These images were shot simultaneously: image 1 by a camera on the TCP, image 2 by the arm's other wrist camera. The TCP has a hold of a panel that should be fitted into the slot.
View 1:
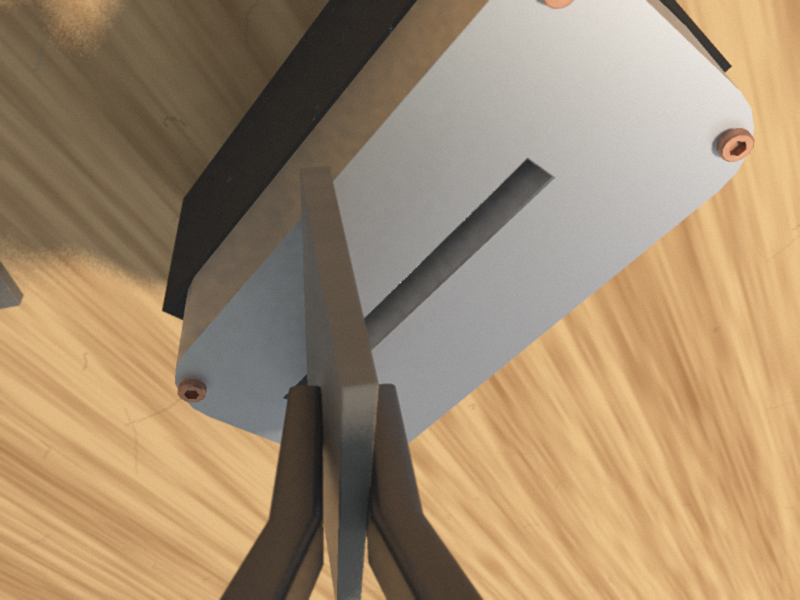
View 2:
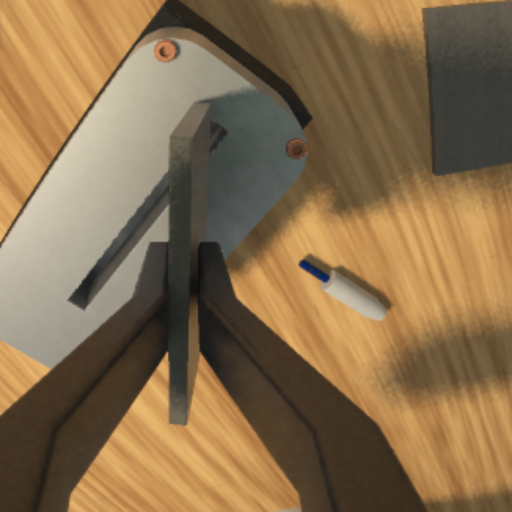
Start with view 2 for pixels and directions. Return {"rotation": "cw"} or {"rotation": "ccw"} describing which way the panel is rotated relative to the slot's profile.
{"rotation": "ccw"}

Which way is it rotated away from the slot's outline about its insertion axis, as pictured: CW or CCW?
CCW
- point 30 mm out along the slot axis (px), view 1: (424, 447)

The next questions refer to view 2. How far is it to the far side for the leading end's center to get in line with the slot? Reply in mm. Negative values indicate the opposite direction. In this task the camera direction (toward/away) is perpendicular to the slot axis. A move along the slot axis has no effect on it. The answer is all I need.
1.4

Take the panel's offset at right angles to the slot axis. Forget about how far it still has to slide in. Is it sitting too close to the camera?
Yes
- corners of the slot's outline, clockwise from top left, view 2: (210, 119), (228, 132), (84, 310), (68, 300)
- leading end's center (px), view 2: (199, 228)
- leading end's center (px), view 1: (317, 317)
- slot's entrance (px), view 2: (140, 223)
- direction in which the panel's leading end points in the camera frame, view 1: [-0.20, -0.74, 0.64]
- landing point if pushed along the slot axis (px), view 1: (316, 303)
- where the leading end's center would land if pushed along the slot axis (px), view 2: (198, 222)
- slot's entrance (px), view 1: (404, 299)

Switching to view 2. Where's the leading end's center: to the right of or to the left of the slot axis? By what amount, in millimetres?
right, 14.4 mm
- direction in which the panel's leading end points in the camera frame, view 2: [0.10, -0.37, 0.92]

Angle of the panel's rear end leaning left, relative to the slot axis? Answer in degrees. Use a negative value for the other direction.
7
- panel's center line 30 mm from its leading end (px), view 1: (346, 482)

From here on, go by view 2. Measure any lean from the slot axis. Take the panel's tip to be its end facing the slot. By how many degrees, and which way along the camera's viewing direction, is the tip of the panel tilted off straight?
5° away from the camera

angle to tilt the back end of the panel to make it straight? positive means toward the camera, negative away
-5°
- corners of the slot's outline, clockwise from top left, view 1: (284, 397), (527, 160), (552, 177), (308, 407)
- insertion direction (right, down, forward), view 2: [-0.02, -0.46, 0.89]
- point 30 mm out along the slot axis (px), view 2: (129, 290)
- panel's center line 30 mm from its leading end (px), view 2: (182, 286)
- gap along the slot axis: 3.3 mm
